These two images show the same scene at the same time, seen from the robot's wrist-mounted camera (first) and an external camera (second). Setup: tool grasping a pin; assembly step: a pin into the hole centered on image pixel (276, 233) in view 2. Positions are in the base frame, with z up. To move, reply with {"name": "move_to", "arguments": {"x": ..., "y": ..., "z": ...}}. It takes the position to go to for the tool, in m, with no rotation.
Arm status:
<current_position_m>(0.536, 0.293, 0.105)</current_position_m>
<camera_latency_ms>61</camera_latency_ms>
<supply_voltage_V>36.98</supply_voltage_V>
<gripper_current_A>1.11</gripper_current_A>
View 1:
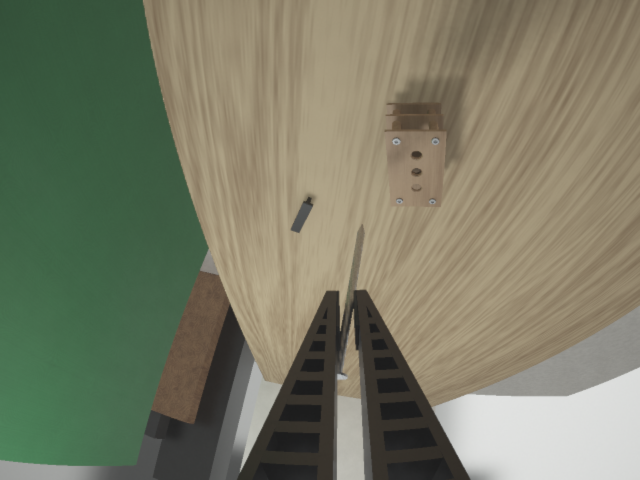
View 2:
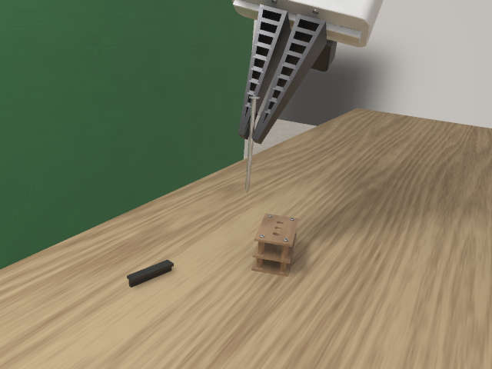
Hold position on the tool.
{"name": "move_to", "arguments": {"x": 0.536, "y": 0.293, "z": 0.105}}
